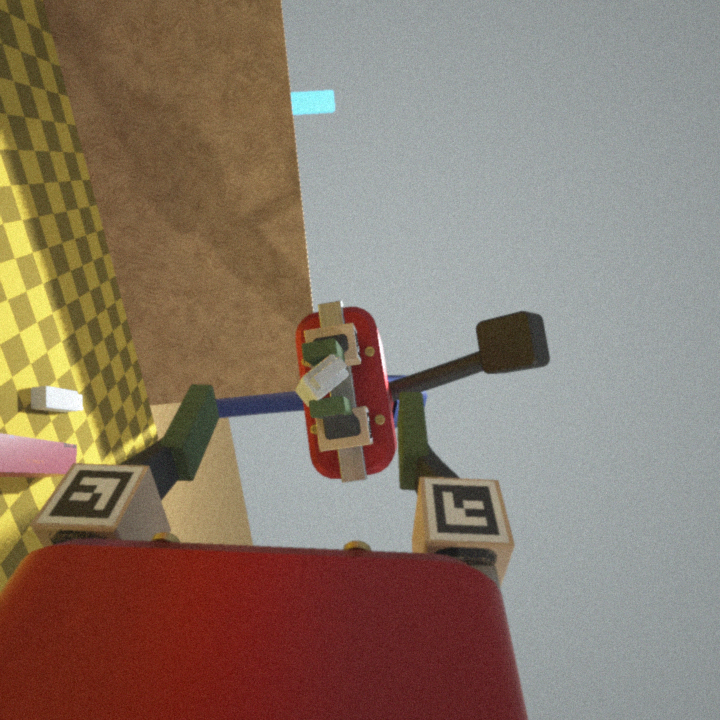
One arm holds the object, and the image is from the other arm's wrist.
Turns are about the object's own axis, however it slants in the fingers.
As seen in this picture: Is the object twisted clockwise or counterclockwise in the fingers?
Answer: Counterclockwise
